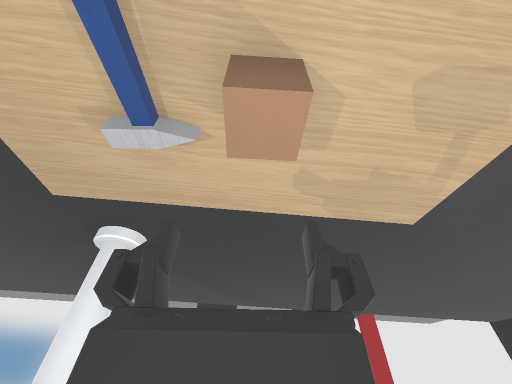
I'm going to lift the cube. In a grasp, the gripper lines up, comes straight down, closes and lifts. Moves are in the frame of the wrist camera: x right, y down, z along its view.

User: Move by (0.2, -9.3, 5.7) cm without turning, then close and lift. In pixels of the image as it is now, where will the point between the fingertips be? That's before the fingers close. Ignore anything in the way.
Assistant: (247, 107)

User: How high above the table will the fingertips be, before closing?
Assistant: 3.5 cm

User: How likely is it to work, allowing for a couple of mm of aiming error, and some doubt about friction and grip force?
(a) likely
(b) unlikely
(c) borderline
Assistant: b
